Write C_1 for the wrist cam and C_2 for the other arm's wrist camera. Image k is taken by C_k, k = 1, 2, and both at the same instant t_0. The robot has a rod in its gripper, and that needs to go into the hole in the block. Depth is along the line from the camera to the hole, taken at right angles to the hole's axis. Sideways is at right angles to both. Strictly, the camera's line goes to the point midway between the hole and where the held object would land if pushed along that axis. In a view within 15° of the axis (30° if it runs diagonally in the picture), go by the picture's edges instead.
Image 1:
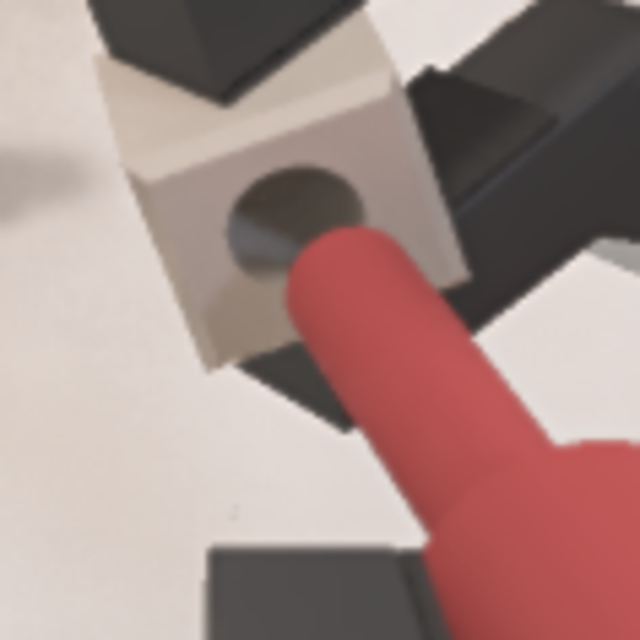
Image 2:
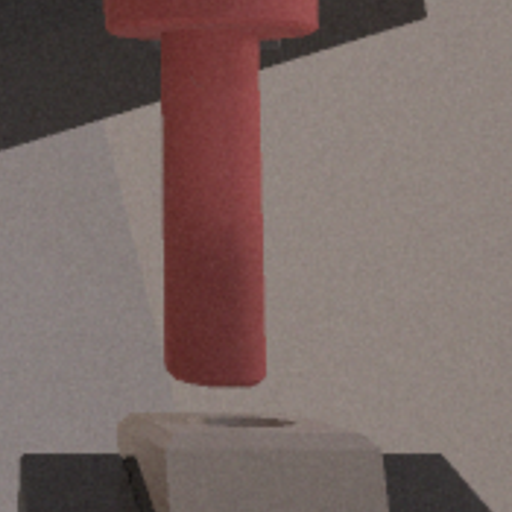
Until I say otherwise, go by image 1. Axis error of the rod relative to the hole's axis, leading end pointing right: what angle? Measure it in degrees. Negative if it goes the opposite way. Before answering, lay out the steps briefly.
Leading end at (345, 282)
30 mm back along its center line: (554, 579)
If it were straight, that would be at (486, 619)
The difference has a component of 77.9 px right
At about 19.13 px/mm, that's 77.9 / 19.13 = 4.1 mm
Its back end leans asin(4.1 / 30) = 8° that way, so its leading end points left
=> -8

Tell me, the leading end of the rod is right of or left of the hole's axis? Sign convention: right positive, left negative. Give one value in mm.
1.6

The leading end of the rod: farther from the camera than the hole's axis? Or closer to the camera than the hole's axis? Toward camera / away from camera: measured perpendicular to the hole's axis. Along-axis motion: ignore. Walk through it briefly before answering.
Image 1: leading end at (345, 282), hole at (296, 227)
Image 2: leading end at (214, 379), hole at (240, 421)
Let g be the gap along the axis, d the offset away from image 1's camera, and s the offset to the right in image 1
s ≈ 1.6 mm
In image 1 it looks 4.3 mm out along the axis: 0.58 g + 0.81 d - 0.01 s = 4.3
In image 2 it looks 3.5 mm out along the axis: 1.0 g - 0.03 d - 0.09 s = 3.5
Solving: g = 3.7 mm, d = 2.7 mm
=> Farther
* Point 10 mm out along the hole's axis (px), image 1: (332, 318)
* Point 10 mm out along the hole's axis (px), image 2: (231, 307)
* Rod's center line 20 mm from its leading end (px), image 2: (211, 156)
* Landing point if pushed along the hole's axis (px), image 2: (218, 423)
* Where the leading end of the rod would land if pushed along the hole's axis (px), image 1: (331, 249)
